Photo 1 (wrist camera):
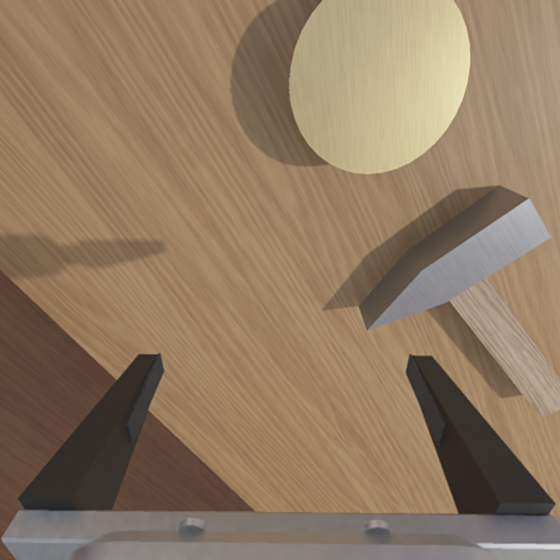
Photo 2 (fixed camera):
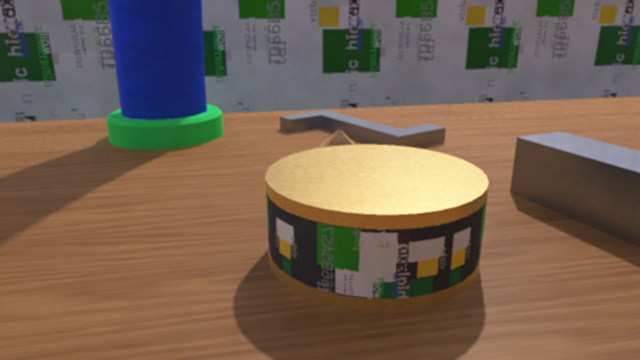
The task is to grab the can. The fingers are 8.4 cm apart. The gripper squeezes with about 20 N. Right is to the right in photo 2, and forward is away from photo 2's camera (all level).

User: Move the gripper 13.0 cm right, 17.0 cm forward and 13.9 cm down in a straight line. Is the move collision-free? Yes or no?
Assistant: No
